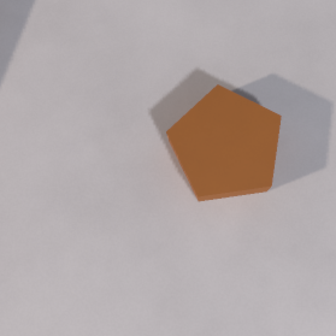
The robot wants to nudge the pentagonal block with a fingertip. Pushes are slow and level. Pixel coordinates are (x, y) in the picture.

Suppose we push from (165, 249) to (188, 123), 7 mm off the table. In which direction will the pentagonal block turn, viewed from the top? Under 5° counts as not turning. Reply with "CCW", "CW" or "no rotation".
CW
